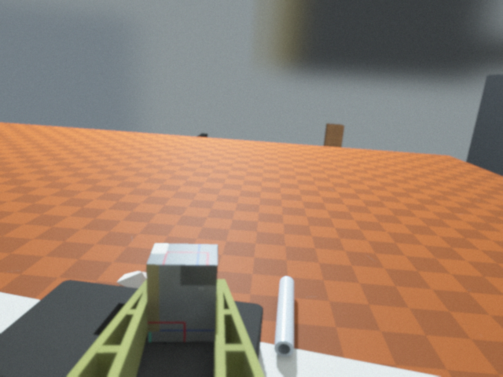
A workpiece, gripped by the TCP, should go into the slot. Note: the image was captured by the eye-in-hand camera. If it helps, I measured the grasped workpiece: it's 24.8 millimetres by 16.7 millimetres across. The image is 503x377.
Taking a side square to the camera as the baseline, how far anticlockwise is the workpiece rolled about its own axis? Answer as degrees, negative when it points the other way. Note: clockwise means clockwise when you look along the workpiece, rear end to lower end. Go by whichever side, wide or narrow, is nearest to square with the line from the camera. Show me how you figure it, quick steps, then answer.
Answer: Across its lower end, its midline runs from (151, 327) to (214, 327)
Square to the camera, that would run from (151, 329) to (214, 325)
So it's rolled about 5° clockwise
=> -5
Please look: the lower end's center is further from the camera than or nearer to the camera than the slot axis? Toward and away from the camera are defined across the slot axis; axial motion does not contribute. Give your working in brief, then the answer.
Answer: Lower end at (183, 327), slot at (140, 322)
Gap along the axis ≈ 1.3 mm
Pushed straight in, it lands at (183, 329)
Its miss has a component of 12.2 px nearer to the camera
Scale that way ≈ 1.61 px/mm
Offset = 12.2 / 1.61 = 7.6 mm
=> Nearer
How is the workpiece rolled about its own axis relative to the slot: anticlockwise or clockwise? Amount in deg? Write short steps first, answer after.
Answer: Across its lower end, its midline runs from (151, 327) to (214, 327)
Matched to the slot, that would run from (153, 323) to (214, 331)
So it's rolled about 12° anticlockwise
=> 12° anticlockwise
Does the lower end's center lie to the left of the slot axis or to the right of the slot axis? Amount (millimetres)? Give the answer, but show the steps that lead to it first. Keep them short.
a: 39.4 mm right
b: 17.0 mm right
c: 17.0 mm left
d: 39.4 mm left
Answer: Lower end at (183, 327), slot at (140, 322)
Gap along the axis ≈ 1.3 mm
Pushed straight in, it lands at (183, 329)
Its miss has a component of 43.5 px to the right
Scale that way ≈ 2.56 px/mm
Offset = 43.5 / 2.56 = 17.0 mm
=> b
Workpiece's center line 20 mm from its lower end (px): (184, 283)
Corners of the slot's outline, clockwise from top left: (118, 302), (182, 311), (165, 345), (92, 334)
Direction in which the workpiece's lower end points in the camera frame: [-0.07, 0.96, 0.28]
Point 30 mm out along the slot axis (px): (138, 256)
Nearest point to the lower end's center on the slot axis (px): (140, 319)
